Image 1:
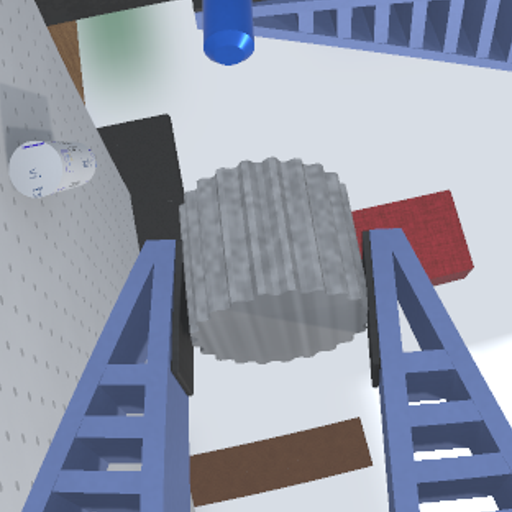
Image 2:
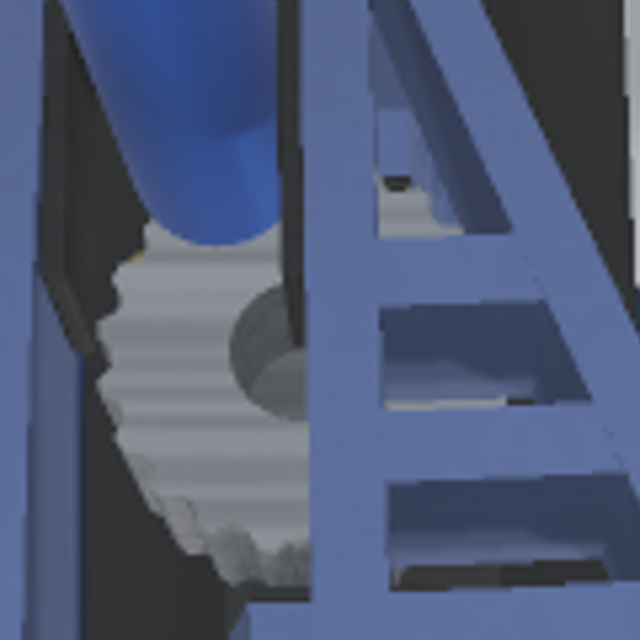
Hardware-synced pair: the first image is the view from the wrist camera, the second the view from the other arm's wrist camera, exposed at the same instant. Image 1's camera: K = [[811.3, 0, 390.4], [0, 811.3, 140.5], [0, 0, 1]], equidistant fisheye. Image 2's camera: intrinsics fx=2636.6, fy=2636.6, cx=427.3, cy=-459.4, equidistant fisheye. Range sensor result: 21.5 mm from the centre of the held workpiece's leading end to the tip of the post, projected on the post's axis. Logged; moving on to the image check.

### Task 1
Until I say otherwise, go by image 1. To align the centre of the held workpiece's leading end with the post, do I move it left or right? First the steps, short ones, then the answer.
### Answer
Leading end at [263, 206], post at [229, 55]
Gap along the axis ≈ 21.5 mm
Pushed straight on, it lands at [253, 64]
Its miss has a component of 23.7 px right
Scale that way ≈ 7.69 px/mm
Offset = 23.7 / 7.69 = 3.1 mm
So: left

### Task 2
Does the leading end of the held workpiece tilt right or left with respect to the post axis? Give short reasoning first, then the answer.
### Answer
Leading end at [263, 206]
10 mm back along its center line: [275, 283]
If it were straight, that would be at [270, 284]
The difference has a component of 4.5 px right
At about 9.13 px/mm, that's 4.5 / 9.13 = 0.5 mm
Its tail end leans asin(0.5 / 10) = 3° that way, so its leading end points left
So: left

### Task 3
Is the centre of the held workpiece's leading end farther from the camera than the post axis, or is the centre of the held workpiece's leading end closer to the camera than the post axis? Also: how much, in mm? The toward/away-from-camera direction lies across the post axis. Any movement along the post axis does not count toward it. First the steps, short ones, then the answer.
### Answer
Image 1: leading end at [263, 206], post at [229, 55]
Image 2: leading end at [303, 350], post at [220, 173]
Let g be the gap along the axis, d the offset away from image 1's camera, and s the offset to the right in image 1
s ≈ 3.1 mm
In image 1 it looks 17.4 mm out along the axis: 0.75 g + 0.66 d - 0.01 s = 17.4
In image 2 it looks 1.5 mm across the axis (right is positive): 0.98 d - 0.19 s = 1.5
Solving: g = 21.4 mm, d = 2.1 mm
So: farther, 2.1 mm
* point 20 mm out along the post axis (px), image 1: [235, 187]
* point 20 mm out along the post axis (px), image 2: [251, 284]
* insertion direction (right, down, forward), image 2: [0.00, -0.48, -0.87]
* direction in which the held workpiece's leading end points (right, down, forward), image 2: [0.01, -0.53, -0.85]
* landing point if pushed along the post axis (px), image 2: [279, 243]

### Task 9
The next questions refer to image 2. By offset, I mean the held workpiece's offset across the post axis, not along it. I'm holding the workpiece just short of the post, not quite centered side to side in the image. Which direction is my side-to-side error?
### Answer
Rightward.

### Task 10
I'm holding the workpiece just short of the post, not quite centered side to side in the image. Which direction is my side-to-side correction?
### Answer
Leftward.
